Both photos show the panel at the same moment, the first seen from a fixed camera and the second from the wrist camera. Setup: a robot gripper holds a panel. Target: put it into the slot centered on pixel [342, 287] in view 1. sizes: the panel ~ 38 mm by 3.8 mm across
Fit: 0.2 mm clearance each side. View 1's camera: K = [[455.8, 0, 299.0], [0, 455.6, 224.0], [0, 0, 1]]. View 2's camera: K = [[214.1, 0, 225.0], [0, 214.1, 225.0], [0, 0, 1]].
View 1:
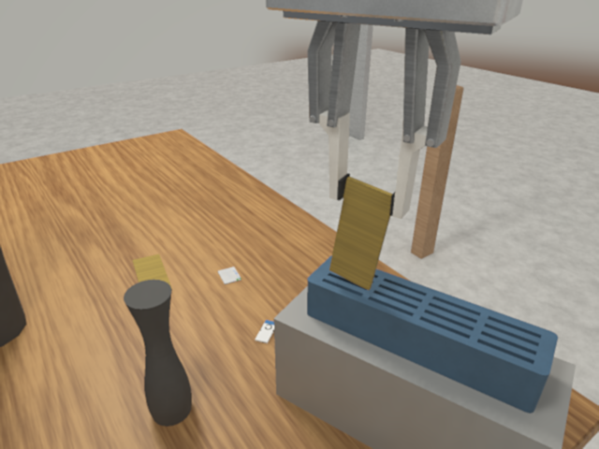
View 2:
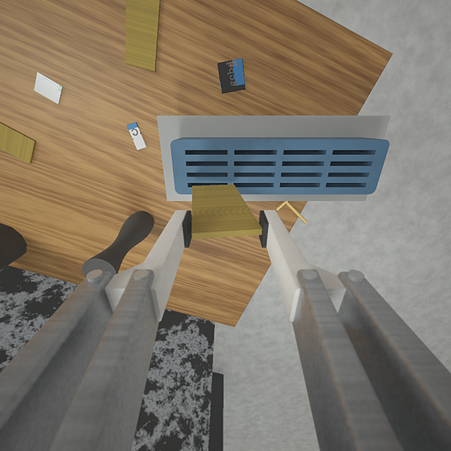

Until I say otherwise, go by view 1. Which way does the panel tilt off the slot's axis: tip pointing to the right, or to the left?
Left

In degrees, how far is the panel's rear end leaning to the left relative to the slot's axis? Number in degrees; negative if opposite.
-6.7

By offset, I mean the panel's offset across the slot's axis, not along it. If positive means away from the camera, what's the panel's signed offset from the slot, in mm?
-1.8 mm

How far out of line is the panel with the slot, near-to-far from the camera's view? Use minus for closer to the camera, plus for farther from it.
-1.8 mm

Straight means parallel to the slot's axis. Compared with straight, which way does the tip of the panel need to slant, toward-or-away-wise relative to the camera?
Toward the camera

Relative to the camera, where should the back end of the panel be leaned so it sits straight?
Away from the camera

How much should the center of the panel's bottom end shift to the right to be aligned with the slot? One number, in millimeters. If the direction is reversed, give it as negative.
-5.7

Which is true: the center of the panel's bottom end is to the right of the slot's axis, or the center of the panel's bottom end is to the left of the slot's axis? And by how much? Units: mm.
5.7 mm right
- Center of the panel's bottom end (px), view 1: (349, 279)
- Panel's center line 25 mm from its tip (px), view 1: (355, 256)
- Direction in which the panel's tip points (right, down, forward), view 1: [-0.11, 0.81, 0.58]
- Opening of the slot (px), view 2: (207, 185)
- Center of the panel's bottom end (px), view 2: (213, 187)
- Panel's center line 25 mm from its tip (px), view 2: (215, 195)
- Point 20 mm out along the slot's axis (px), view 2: (205, 191)
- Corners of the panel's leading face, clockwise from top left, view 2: (192, 185), (233, 184), (233, 188), (192, 189)
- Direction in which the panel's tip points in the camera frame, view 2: [-0.14, -0.44, 0.89]
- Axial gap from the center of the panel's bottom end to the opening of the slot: 10.4 mm
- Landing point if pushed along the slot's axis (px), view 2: (213, 184)
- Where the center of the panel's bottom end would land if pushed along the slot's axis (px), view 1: (348, 289)

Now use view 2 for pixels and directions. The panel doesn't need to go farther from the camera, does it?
Yes, it does.

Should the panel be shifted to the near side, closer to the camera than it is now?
No
